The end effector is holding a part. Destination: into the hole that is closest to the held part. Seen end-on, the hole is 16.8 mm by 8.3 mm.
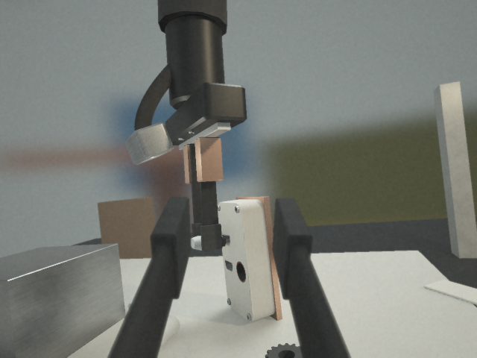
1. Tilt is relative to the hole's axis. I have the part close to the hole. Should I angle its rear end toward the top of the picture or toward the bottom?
Bottom

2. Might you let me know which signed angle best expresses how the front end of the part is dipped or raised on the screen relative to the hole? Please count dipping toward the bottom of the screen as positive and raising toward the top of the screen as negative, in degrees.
+7°
